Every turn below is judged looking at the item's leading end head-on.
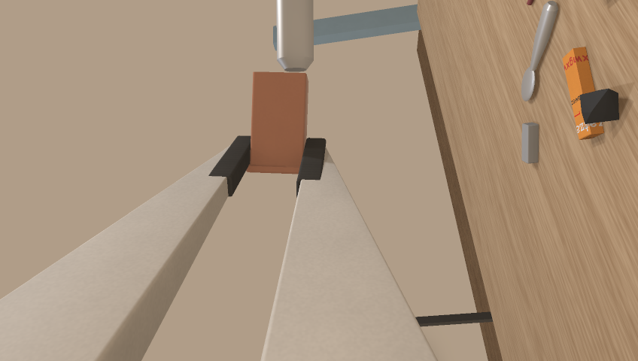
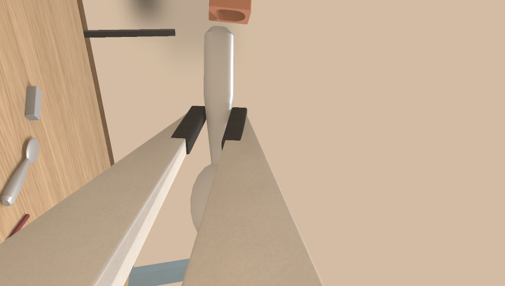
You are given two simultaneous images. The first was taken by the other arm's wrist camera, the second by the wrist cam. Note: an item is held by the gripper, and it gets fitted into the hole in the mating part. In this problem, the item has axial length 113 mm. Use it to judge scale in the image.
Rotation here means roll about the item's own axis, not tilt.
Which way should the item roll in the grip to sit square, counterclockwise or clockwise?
Clockwise
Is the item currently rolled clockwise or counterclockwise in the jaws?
Counterclockwise
